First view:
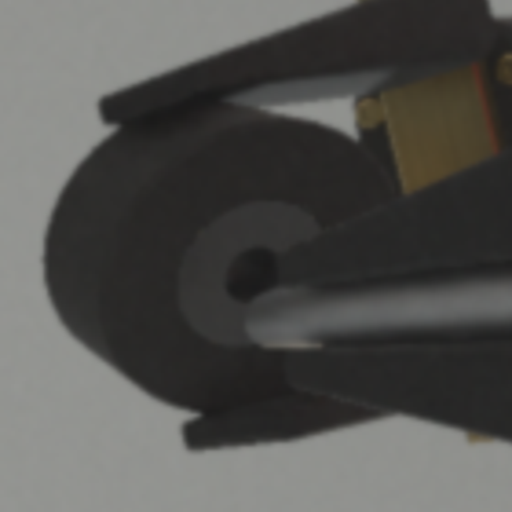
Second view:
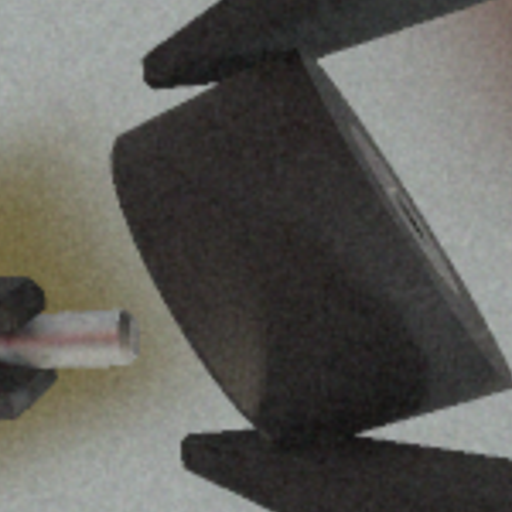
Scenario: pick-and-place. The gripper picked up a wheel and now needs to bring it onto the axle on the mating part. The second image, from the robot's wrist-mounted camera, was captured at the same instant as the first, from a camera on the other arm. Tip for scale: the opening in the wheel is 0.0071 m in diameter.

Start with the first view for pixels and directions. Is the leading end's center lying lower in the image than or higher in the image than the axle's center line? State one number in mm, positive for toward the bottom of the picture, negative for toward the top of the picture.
-5.6
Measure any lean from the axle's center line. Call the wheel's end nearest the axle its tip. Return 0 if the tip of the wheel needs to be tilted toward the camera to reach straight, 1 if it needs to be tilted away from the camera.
0
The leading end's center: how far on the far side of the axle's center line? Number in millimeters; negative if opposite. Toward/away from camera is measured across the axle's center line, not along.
+2.7
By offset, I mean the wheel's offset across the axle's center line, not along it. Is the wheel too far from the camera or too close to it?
Too far from the camera, by 2.7 mm.
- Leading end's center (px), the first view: (253, 275)
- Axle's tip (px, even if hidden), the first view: (270, 319)
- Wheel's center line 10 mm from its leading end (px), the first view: (210, 255)
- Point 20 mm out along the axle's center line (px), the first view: (190, 326)
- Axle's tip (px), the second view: (135, 336)
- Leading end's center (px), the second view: (202, 288)
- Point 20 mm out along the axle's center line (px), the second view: (354, 326)
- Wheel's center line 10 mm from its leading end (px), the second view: (306, 246)
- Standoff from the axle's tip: 7.8 mm
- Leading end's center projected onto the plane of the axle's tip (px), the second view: (122, 293)
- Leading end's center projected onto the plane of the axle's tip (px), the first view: (288, 269)
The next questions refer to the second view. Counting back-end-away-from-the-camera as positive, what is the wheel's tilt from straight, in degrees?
-2 degrees
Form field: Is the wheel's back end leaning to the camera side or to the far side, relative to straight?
The back end leans 2° to the camera side.
